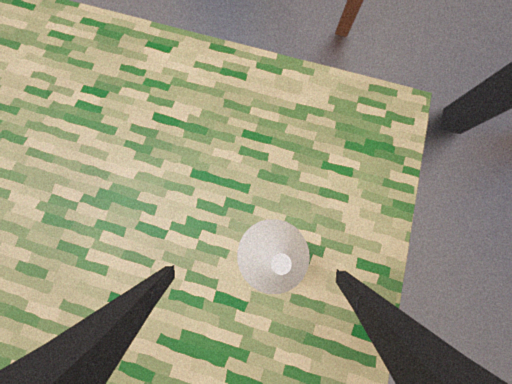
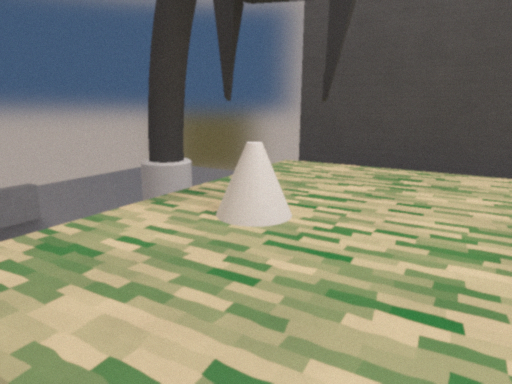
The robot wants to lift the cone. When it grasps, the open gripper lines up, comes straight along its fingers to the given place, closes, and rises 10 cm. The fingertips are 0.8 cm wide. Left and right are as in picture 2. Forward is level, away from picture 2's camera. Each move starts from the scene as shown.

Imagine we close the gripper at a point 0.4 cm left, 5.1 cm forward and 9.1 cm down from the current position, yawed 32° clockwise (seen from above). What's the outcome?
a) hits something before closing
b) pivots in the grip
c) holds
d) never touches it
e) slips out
d

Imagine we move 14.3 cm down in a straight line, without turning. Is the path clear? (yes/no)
no

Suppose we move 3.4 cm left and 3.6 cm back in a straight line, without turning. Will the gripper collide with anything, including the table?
No
